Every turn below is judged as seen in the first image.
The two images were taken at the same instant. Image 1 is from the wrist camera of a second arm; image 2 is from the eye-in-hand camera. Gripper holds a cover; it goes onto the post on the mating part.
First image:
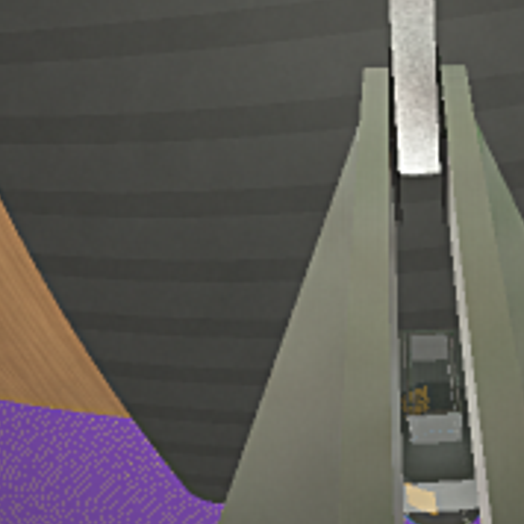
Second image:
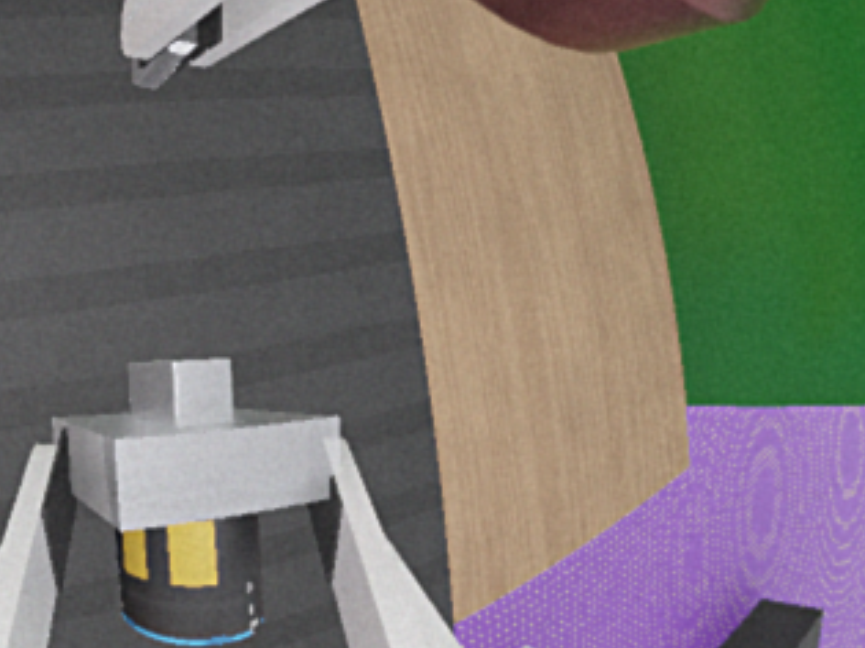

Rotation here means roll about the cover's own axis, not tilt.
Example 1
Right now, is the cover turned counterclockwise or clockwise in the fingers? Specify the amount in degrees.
Counterclockwise, 22.0 deg
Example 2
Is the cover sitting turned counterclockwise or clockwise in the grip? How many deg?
Counterclockwise, 22.0 deg
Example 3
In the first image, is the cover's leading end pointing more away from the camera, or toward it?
Toward
